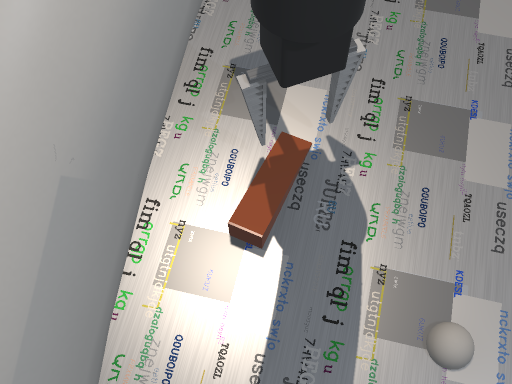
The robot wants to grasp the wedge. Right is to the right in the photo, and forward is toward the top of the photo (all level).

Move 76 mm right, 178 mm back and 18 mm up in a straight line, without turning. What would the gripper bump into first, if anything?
Nothing
